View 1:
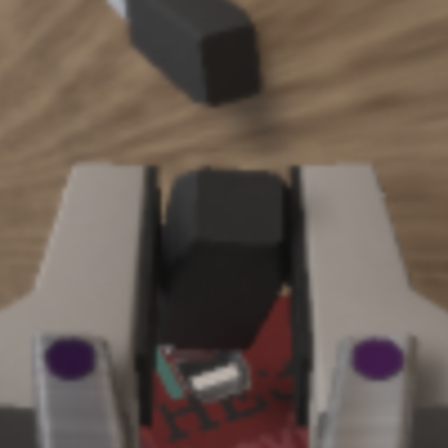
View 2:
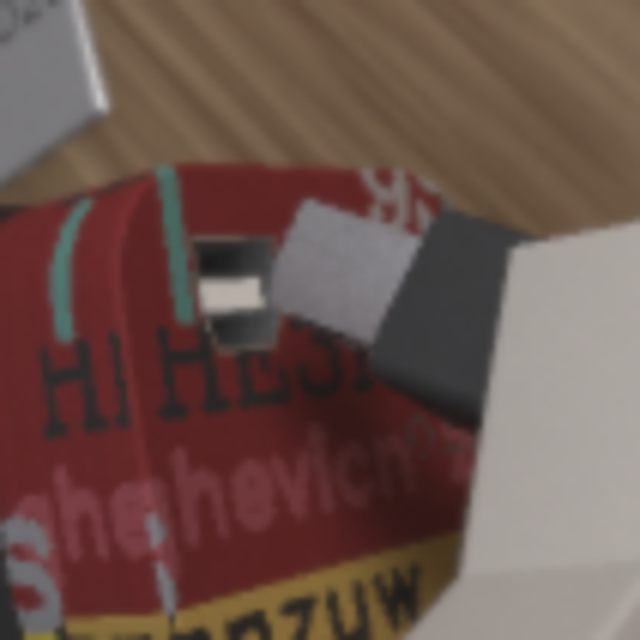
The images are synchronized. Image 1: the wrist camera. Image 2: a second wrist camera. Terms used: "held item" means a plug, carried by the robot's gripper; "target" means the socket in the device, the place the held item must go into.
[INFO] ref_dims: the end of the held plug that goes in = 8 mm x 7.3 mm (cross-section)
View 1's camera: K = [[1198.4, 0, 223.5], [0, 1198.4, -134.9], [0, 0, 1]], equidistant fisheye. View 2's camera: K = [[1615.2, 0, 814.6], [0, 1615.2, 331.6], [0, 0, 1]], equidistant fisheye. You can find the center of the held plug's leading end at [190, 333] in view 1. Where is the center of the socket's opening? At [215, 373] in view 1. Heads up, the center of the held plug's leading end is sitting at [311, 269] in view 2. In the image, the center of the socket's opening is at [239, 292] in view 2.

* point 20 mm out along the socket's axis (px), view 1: [214, 274]
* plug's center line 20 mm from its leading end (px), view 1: [209, 283]
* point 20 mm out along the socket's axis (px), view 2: [456, 245]
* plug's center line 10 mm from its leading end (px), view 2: [420, 309]
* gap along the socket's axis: 10 mm
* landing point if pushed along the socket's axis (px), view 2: [209, 292]
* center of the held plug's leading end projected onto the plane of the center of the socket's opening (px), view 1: [192, 380]
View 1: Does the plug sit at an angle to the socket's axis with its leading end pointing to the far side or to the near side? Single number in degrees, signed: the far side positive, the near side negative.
24
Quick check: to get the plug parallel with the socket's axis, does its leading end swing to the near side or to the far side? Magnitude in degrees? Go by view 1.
24° to the near side
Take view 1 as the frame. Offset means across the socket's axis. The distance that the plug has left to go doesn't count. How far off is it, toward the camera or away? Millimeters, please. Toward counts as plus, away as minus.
+1 mm
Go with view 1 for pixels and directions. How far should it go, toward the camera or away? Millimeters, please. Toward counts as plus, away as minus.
-1 mm
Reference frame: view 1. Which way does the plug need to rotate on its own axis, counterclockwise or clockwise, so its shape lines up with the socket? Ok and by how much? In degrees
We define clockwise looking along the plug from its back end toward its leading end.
24° counterclockwise
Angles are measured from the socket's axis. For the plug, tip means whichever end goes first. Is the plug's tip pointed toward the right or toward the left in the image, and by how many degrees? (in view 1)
Toward the left, 7°
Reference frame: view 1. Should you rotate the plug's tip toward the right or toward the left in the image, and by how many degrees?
Toward the right, 7°
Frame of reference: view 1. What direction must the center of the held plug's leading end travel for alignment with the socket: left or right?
right
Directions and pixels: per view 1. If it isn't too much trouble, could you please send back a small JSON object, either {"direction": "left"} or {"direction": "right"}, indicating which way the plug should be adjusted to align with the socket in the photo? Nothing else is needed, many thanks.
{"direction": "right"}
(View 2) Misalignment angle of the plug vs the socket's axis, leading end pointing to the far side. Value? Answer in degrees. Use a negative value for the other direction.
6
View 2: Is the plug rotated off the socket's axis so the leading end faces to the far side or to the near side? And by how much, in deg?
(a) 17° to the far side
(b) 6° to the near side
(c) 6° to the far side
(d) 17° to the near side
c
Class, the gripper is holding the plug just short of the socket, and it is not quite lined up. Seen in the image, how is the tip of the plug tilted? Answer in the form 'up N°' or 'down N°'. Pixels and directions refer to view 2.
up 24°
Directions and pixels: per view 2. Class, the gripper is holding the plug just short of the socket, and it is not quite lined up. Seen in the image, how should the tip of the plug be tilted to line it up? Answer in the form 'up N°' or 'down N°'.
down 24°
